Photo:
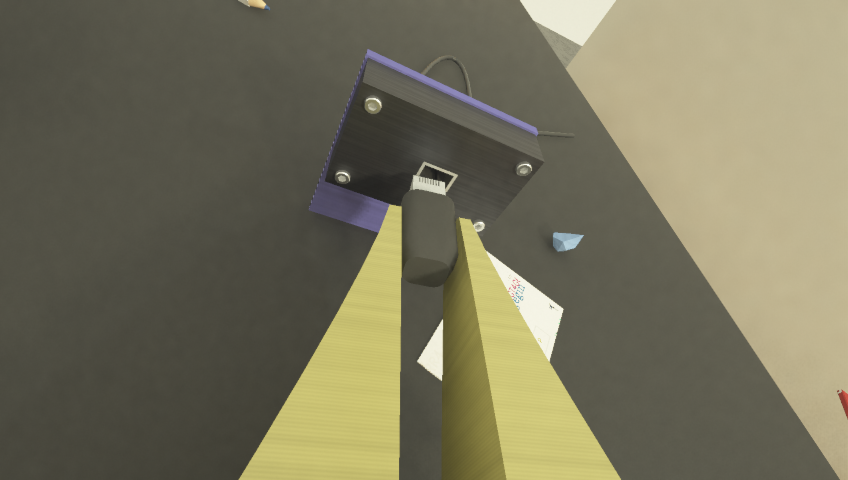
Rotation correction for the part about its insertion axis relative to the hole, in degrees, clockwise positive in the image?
+11.3
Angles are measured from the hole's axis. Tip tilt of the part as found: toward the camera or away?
As found, the tip is tilted 8.8° away from the camera.
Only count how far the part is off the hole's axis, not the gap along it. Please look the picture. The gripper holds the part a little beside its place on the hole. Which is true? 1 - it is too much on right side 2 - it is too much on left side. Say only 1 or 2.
2
